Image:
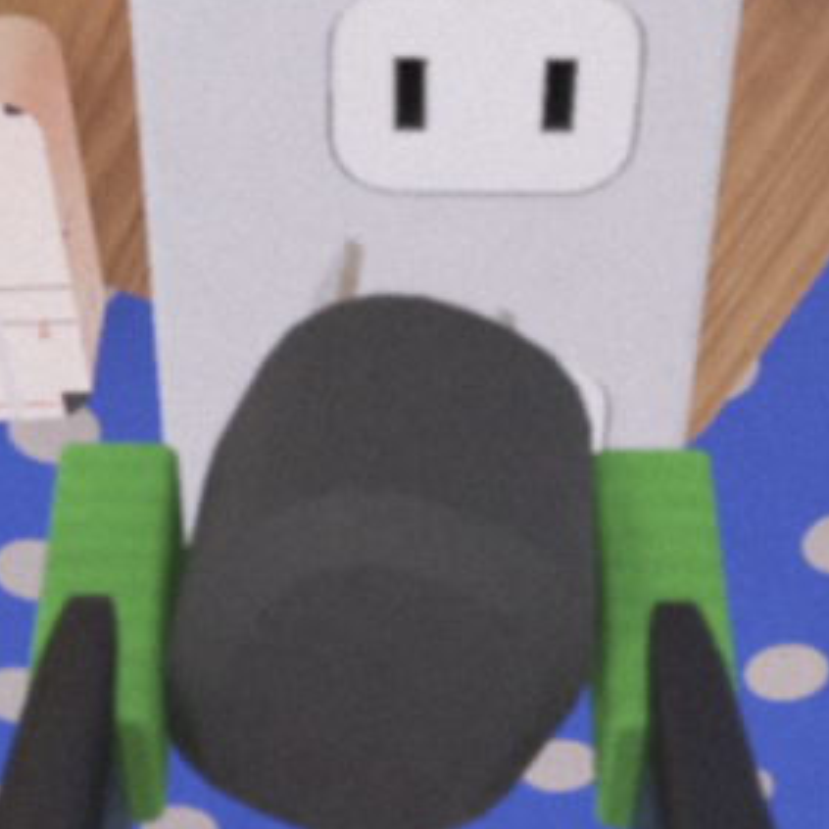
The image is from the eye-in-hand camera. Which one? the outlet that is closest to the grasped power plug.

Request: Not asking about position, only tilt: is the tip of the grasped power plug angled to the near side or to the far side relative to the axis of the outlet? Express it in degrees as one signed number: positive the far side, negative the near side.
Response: 7
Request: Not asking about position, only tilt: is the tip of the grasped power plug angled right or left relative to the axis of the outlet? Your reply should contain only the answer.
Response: Right
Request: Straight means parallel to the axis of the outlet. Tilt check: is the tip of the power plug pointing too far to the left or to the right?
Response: right
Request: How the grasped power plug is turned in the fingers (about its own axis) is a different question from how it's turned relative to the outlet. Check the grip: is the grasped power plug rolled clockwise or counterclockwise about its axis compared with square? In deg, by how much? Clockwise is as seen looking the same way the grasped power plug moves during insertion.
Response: Clockwise, 26°
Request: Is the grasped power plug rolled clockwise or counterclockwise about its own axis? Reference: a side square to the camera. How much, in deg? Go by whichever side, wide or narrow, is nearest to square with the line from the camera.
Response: Clockwise, 21°
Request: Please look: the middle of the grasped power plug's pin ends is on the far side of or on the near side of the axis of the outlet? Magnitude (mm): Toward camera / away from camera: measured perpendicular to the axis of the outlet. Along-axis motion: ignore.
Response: Near side, 1 mm
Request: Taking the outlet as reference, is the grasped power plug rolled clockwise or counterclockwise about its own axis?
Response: Clockwise
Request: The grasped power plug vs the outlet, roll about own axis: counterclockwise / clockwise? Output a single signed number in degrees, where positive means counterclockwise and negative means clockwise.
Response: -25
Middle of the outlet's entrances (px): (484, 95)
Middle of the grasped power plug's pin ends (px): (413, 304)
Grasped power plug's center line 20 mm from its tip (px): (395, 464)
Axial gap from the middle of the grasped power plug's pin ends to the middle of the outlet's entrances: 29 mm
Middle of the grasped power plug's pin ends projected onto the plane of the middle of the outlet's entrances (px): (412, 88)
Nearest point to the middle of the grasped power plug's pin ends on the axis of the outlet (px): (495, 311)
